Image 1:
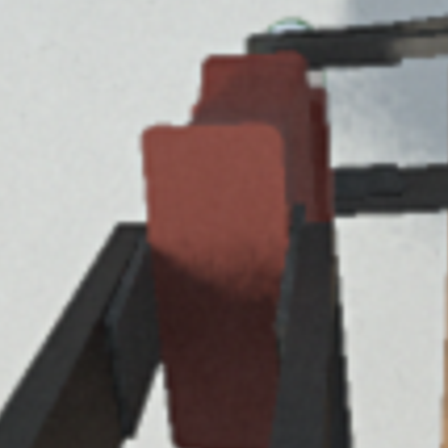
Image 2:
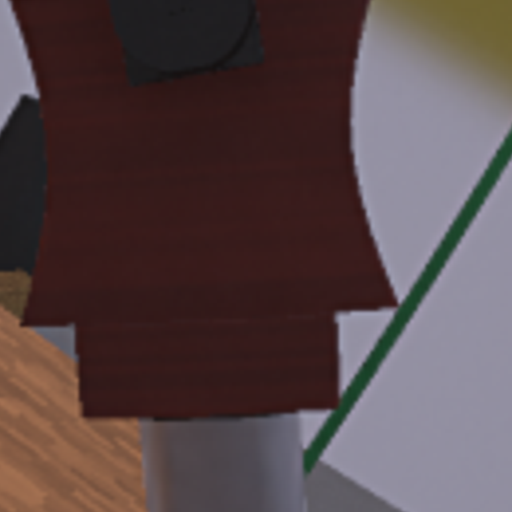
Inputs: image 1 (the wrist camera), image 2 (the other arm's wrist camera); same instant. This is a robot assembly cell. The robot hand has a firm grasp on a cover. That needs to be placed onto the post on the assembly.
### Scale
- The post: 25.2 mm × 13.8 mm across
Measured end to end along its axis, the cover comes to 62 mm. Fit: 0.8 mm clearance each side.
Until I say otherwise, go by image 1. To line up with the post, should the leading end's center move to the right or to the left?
left
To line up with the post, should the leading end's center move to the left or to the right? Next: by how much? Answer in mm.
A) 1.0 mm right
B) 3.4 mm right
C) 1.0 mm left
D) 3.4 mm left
D
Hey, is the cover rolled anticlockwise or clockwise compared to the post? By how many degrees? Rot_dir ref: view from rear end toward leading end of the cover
0°
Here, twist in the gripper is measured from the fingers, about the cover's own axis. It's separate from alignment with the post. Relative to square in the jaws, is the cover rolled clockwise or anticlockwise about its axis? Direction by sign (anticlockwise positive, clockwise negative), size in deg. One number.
0
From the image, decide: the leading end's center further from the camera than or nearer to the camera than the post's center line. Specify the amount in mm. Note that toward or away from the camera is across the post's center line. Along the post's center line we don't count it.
2.2 mm nearer
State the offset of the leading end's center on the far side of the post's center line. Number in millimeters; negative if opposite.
-2.2
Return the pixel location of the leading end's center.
[269, 172]
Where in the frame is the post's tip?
[251, 172]
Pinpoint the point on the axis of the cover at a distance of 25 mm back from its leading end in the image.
[254, 215]
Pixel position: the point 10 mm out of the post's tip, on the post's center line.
[245, 188]
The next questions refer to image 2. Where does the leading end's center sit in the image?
[218, 400]
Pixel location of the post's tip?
[218, 410]
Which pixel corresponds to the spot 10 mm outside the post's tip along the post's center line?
[213, 347]
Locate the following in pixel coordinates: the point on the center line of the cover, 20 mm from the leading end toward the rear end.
[209, 268]
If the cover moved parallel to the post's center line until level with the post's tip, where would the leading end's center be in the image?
[219, 415]
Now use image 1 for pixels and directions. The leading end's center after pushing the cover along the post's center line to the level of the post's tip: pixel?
[270, 168]
